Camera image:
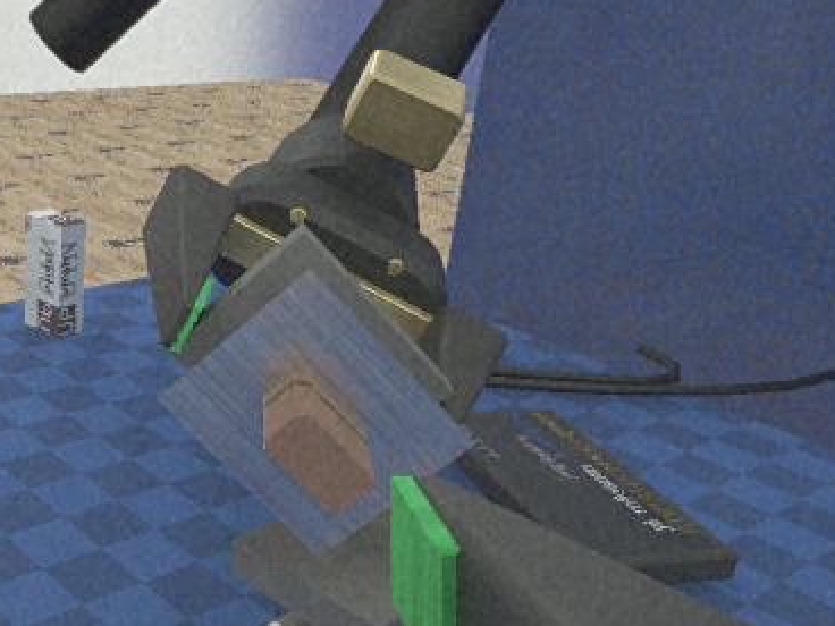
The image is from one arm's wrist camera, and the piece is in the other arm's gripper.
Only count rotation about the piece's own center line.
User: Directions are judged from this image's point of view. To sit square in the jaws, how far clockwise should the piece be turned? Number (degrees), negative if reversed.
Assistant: -20
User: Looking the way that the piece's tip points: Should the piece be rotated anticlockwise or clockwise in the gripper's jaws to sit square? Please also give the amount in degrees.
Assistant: 20° clockwise
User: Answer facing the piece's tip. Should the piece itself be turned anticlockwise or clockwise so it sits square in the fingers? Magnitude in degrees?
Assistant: 20° anticlockwise
